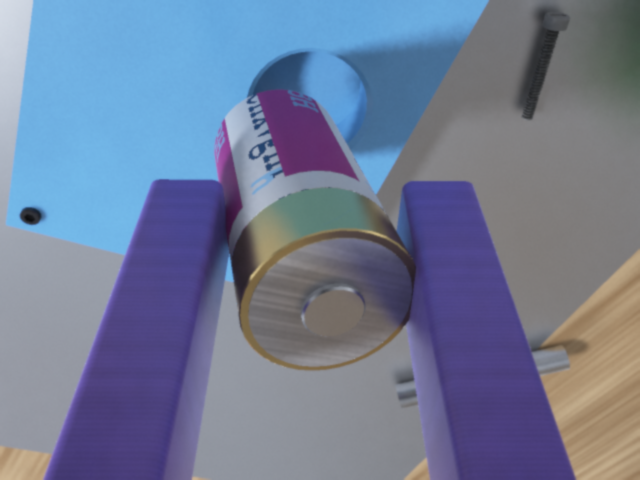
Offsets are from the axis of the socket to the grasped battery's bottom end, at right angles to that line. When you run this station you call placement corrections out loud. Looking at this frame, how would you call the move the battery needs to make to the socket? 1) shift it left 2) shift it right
2

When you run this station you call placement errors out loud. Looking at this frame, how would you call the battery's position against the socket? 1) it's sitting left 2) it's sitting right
1

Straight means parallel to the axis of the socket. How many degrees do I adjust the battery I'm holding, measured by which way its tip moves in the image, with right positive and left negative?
8°

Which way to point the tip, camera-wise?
Toward the camera.
